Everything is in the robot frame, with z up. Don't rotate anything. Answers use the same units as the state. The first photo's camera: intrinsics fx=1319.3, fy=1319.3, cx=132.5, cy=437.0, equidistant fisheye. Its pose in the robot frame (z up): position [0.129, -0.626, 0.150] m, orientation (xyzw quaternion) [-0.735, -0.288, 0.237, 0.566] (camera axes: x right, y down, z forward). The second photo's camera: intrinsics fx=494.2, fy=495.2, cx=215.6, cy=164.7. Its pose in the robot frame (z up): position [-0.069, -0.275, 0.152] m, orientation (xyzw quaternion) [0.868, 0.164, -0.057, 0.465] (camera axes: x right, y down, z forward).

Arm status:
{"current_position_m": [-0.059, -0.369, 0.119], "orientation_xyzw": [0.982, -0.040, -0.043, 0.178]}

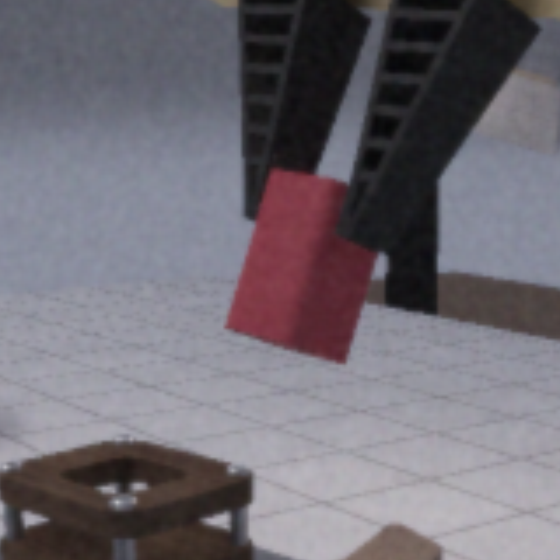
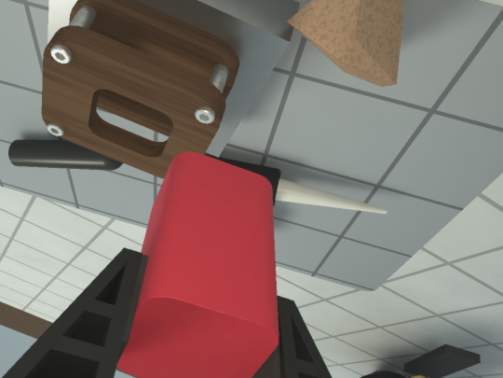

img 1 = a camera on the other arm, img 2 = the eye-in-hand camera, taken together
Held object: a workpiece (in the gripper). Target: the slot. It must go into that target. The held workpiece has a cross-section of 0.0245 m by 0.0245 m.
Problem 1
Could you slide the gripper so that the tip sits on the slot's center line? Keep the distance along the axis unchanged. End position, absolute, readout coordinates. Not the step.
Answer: [-0.088, -0.395, 0.119]

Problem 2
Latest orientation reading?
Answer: [0.982, -0.040, -0.043, 0.178]
